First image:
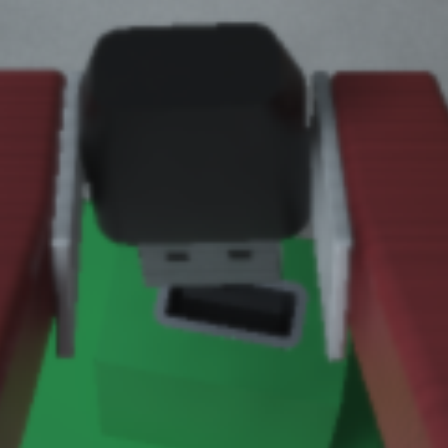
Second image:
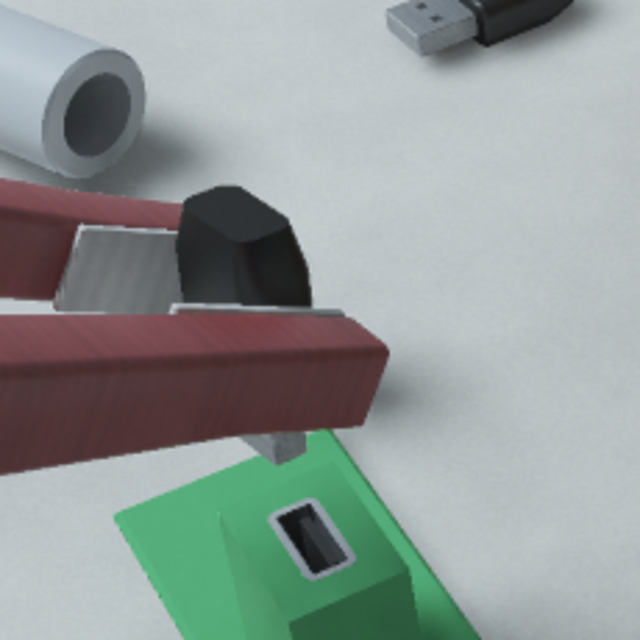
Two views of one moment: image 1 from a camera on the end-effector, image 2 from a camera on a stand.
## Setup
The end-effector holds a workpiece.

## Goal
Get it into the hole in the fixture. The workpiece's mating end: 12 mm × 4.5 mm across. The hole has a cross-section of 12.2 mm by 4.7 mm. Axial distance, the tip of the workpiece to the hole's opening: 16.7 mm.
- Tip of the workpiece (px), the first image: (212, 263)
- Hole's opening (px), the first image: (230, 304)
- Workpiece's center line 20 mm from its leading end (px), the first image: (196, 145)
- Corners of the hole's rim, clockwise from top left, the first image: (172, 270), (298, 292), (290, 339), (163, 316)
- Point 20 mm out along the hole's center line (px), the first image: (238, 223)
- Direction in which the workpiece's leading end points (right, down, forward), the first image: [0.09, 0.57, 0.81]
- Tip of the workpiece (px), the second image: (265, 440)
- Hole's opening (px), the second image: (311, 538)
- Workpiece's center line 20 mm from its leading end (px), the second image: (246, 298)
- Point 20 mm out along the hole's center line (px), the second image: (287, 418)
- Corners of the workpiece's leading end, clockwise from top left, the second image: (223, 427), (255, 412), (309, 453), (276, 468)
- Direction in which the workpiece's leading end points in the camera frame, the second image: [-0.01, 0.89, 0.46]
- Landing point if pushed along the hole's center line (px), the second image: (286, 539)
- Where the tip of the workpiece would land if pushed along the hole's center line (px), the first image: (208, 327)
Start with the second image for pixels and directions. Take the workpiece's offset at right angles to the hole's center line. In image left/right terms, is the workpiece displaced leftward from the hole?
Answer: Yes
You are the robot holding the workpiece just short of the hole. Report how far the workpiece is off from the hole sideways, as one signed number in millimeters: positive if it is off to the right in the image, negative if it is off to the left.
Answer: -3.0 mm
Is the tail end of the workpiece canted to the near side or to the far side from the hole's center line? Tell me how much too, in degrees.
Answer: Far side, 7 deg
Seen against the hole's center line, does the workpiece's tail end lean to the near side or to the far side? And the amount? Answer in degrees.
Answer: Far side, 7 deg
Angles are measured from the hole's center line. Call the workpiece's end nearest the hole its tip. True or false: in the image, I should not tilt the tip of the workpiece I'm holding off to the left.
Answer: True
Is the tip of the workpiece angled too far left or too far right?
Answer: Too far left
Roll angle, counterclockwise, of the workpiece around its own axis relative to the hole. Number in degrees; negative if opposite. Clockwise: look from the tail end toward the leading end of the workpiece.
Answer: 11
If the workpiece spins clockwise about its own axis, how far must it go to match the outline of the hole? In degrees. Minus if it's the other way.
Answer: 11
